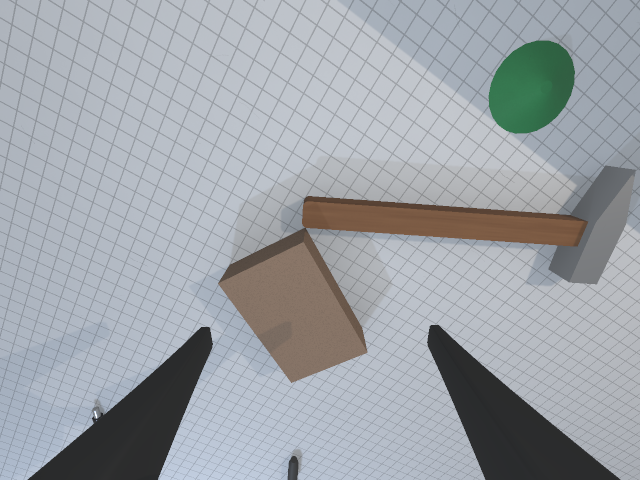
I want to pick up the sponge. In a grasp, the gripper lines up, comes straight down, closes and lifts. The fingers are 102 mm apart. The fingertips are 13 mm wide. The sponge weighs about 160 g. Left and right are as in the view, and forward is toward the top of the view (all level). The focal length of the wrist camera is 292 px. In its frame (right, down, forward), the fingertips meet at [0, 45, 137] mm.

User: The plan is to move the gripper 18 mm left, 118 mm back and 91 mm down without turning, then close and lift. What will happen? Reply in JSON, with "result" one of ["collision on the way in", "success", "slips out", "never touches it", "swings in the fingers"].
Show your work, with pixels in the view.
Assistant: Open fingertips: [243, 373] and [355, 372]
Their height above the table: 4 mm
Way in: clear.
Between the pads: nothing. They close 9 mm to the side of it.
Answer: {"result": "never touches it"}

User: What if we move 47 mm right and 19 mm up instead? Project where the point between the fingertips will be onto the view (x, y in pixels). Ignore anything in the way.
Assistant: [434, 364]

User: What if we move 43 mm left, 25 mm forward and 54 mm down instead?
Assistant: [248, 241]

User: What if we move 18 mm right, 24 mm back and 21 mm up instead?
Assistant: [362, 411]

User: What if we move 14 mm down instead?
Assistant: [319, 316]

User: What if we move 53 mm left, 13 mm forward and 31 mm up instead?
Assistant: [169, 363]

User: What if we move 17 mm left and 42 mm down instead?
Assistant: [291, 288]

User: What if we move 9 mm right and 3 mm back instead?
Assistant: [338, 339]

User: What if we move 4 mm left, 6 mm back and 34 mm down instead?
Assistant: [313, 304]
